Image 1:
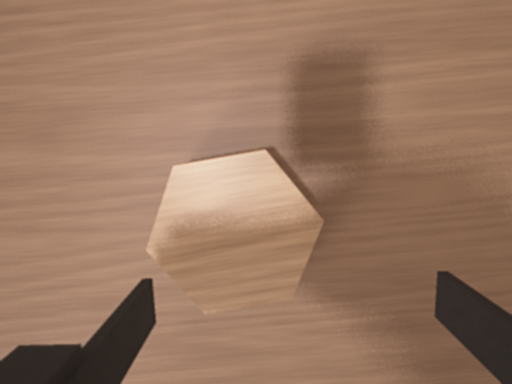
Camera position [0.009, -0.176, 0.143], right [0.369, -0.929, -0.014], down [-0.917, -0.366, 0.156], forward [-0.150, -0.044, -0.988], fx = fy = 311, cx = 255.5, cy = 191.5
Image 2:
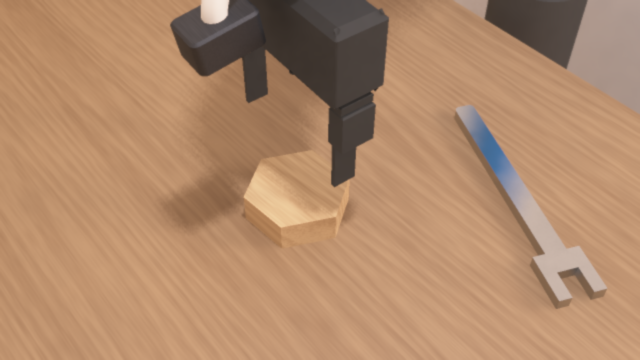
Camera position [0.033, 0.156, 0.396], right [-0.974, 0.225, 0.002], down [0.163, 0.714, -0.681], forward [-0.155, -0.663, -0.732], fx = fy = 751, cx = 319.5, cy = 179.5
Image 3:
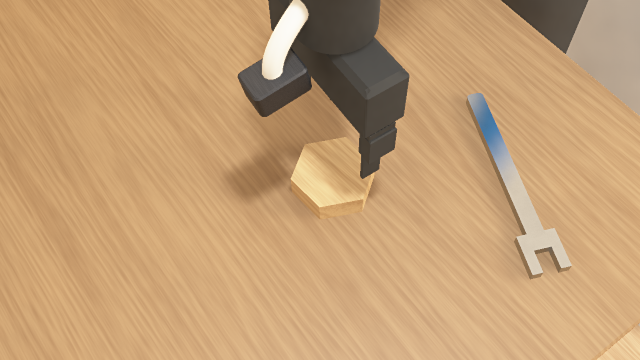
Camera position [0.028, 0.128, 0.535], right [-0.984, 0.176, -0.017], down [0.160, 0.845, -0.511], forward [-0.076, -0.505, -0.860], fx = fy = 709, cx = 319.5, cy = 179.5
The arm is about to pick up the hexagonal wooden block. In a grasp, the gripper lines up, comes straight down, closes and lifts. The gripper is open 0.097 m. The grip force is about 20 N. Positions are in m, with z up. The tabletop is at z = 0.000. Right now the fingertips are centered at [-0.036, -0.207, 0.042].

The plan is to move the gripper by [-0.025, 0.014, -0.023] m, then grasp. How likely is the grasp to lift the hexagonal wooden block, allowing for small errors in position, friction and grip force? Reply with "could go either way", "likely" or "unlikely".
could go either way

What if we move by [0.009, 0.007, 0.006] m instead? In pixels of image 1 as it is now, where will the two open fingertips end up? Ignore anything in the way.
[137, 277] and [437, 270]
